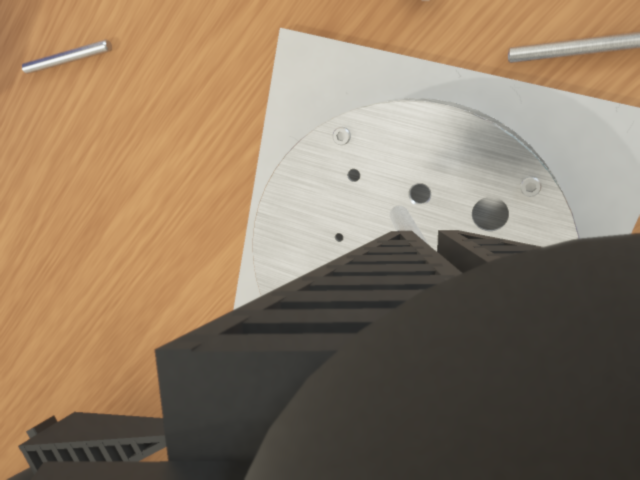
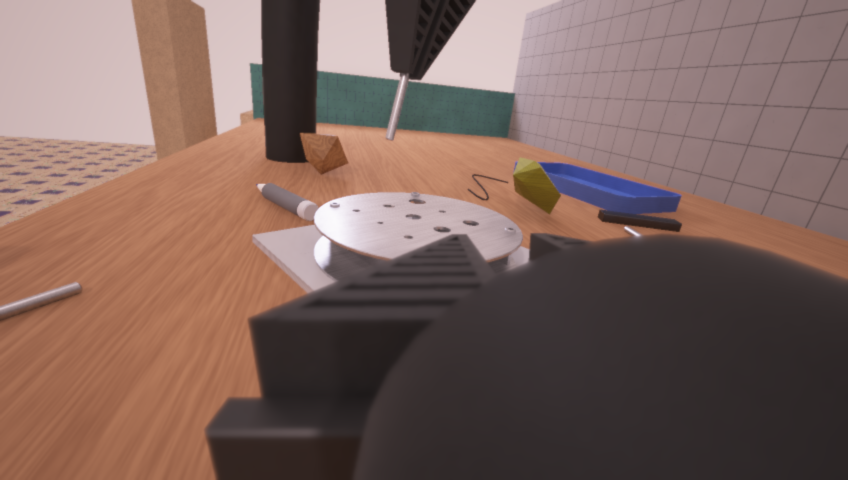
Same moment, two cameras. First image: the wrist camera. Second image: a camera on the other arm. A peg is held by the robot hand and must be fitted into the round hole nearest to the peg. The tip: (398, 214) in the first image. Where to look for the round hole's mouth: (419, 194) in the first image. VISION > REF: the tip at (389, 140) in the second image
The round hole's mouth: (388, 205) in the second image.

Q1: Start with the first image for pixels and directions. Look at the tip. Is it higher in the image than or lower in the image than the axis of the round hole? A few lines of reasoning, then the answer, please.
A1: Tip at (398, 214), round hole at (419, 194)
Gap along the axis ≈ 43.8 mm
Pushed straight in, it lands at (419, 185)
Its miss has a component of 8.5 px toward the top of the picture
Scale that way ≈ 2.64 px/mm
Offset = 8.5 / 2.64 = 3.2 mm
Final answer: higher
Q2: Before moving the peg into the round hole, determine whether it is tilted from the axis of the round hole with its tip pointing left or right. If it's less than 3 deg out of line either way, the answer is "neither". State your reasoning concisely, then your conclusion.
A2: Tip at (398, 214)
10 mm back along its center line: (403, 223)
If it were straight, that would be at (392, 222)
The difference has a component of 10.9 px right
At about 3.59 px/mm, that's 10.9 / 3.59 = 3.0 mm
Its tail end leans asin(3.0 / 10) = 17° that way, so its tip points left
Final answer: left
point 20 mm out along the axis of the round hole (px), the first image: (411, 206)
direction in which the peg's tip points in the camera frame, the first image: [0.02, -0.29, 0.96]
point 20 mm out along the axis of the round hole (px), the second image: (390, 177)
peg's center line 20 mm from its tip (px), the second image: (396, 109)
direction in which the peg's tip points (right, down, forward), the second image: [-0.26, 0.96, 0.10]
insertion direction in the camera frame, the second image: [-0.10, 0.93, 0.36]
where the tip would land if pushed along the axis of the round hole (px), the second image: (385, 204)
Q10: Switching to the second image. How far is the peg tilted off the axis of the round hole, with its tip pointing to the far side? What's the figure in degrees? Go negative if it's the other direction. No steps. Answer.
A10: -14
